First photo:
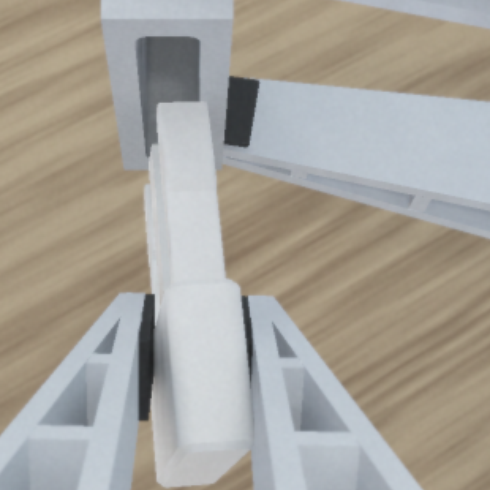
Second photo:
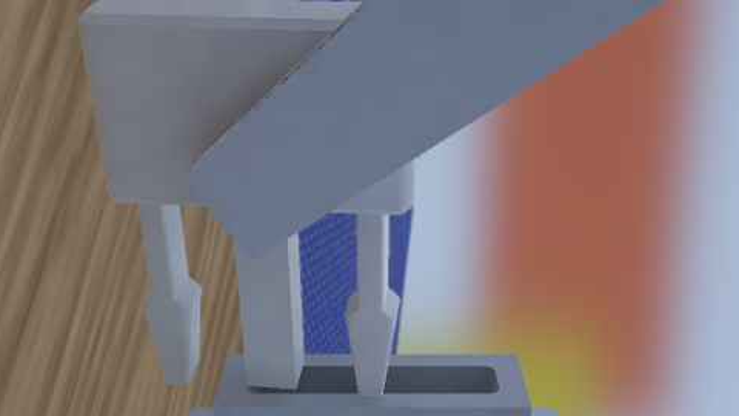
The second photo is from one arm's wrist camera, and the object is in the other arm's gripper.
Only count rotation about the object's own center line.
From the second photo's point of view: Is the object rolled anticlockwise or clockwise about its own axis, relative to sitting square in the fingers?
Clockwise
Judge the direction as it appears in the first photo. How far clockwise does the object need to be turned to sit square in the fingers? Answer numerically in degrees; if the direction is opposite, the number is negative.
-6
